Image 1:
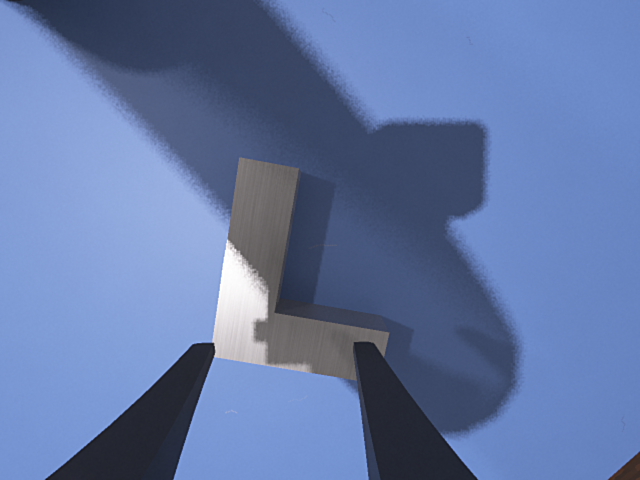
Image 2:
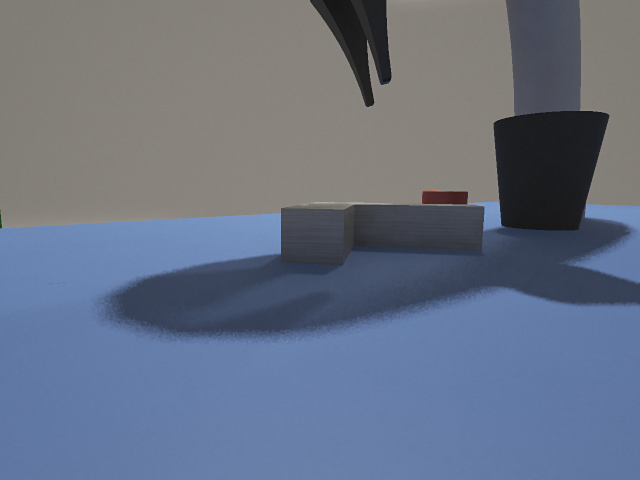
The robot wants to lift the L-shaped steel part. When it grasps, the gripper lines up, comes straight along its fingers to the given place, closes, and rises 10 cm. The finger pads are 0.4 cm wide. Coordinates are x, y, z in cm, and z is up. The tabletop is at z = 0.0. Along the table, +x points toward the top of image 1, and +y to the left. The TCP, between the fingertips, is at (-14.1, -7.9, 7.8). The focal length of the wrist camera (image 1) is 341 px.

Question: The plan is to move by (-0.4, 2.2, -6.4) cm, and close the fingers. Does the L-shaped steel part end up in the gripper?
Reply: Yes.

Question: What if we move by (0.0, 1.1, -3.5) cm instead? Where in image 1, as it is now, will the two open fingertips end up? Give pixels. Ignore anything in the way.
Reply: (212, 308) and (316, 308)

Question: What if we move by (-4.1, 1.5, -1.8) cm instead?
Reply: (193, 431) and (306, 430)
